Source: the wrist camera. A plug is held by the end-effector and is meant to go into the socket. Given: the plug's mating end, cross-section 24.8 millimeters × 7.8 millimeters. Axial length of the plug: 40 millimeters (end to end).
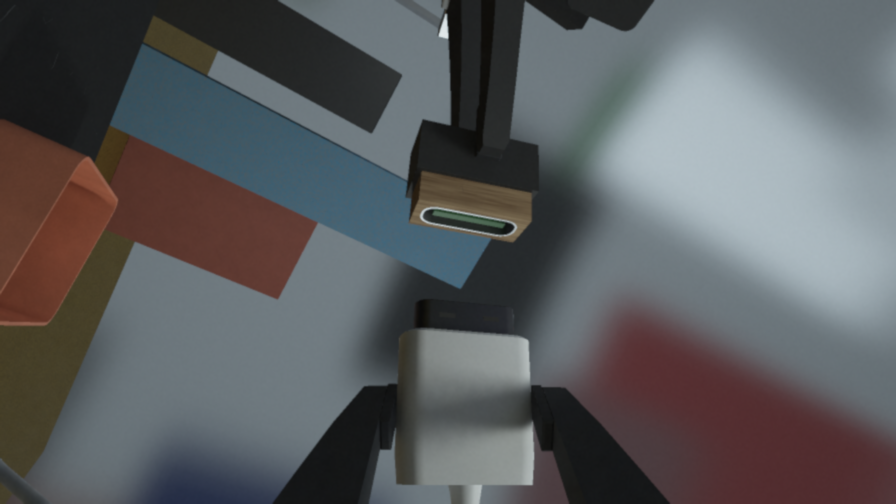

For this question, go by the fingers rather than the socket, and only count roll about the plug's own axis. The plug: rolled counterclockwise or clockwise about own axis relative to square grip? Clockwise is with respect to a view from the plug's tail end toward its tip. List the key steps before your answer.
Across its tip, its midline runs from [415, 302] to [510, 311]
Square in the fingers, that would run from [413, 306] to [514, 307]
So it's rolled about 17° clockwise
=> clockwise
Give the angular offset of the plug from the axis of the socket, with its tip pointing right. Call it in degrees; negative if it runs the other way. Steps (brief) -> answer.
Tip at [464, 306]
30 mm back along its center line: [464, 435]
If it were straight, that would be at [456, 434]
The difference has a component of 7.9 px right
At about 4.48 px/mm, that's 7.9 / 4.48 = 1.8 mm
Its tail end leans asin(1.8 / 30) = 3° that way, so its tip points left
=> -3
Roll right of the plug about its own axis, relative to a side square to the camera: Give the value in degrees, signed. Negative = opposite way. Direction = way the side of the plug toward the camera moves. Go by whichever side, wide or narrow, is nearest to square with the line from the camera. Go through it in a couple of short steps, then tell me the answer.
Across its tip, its midline runs from [415, 302] to [510, 311]
Square to the camera, that would run from [413, 306] to [514, 306]
So it's rolled about 19° right
=> +19
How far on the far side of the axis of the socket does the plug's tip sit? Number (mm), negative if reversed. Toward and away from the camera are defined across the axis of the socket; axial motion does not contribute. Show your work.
Tip at [464, 306], socket at [468, 222]
Gap along the axis ≈ 24.8 mm
Pushed straight in, it lands at [469, 218]
Its miss has a component of 3.7 px to the near side
Scale that way ≈ 1.81 px/mm
Offset = 3.7 / 1.81 = 2.0 mm
=> -2.0
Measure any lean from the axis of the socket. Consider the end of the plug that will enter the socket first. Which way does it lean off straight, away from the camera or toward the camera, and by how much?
Toward the camera, 3°
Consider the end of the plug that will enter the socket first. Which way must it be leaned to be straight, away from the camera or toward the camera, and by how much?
Away from the camera, 3°
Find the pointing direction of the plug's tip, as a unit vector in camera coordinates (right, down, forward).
[0.01, -0.93, 0.38]
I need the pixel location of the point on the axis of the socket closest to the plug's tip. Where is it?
[463, 309]
